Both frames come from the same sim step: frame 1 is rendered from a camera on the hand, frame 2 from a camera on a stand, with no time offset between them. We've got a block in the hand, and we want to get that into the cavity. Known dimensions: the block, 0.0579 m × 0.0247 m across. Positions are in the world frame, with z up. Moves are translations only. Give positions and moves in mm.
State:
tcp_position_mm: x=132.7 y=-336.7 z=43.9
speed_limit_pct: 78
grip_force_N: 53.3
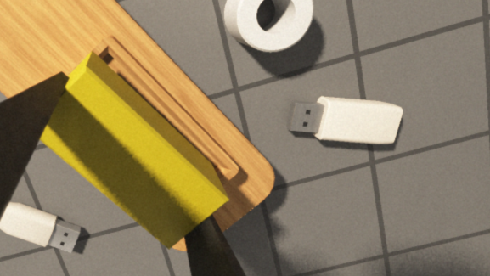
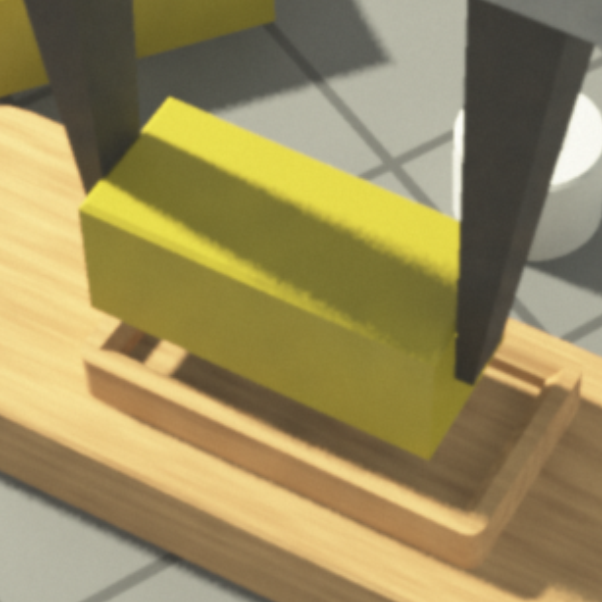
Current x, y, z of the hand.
x=132.7 y=-336.7 z=43.9
